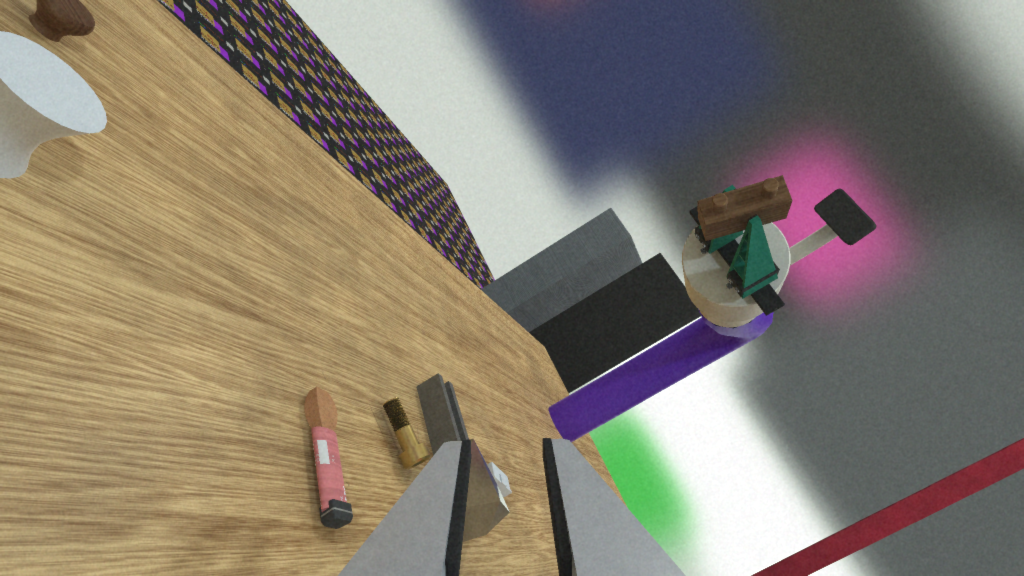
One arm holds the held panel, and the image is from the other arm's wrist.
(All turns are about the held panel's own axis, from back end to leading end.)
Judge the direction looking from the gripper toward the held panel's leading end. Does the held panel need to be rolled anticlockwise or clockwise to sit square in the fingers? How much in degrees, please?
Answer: Clockwise, 17°

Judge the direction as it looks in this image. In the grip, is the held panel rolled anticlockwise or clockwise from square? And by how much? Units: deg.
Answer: Clockwise, 17°

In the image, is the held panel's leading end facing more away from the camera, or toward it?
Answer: Toward
